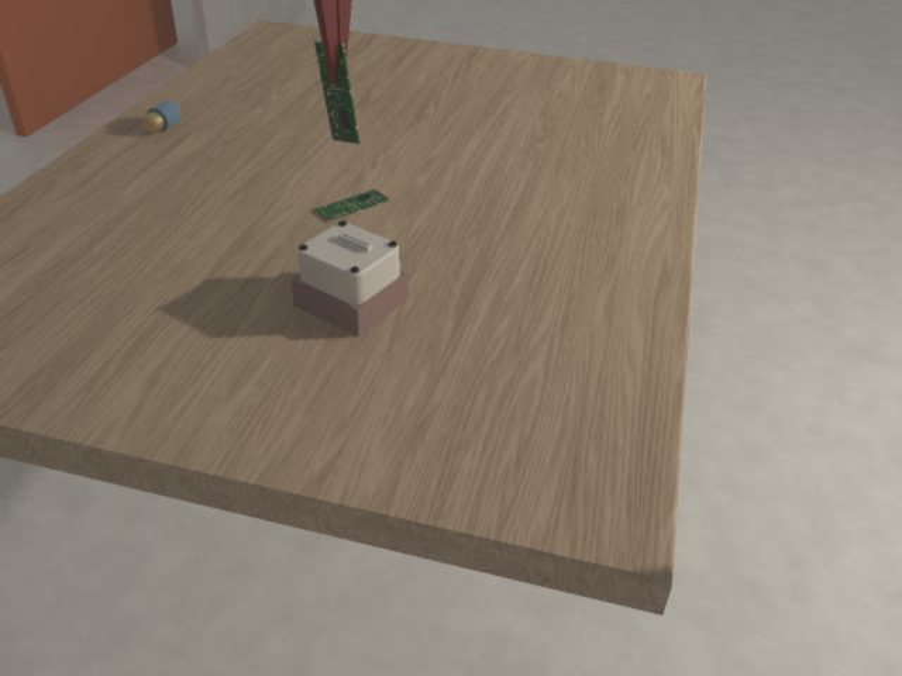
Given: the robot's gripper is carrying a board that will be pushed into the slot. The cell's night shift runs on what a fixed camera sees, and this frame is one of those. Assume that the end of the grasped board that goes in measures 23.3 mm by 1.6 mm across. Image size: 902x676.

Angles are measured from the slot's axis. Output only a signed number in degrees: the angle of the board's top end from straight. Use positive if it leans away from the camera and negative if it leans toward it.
4.8

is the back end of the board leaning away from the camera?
yes

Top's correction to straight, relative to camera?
4.8° toward the camera.

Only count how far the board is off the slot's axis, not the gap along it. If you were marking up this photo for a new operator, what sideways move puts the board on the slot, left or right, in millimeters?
Right, 2.8 mm

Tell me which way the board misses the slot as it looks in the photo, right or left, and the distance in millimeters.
Left, 2.8 millimeters

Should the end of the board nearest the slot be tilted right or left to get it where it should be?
left

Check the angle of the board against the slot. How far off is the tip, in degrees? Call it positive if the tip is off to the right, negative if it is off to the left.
+6.9°

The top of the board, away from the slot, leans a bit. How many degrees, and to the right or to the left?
6.9° to the left
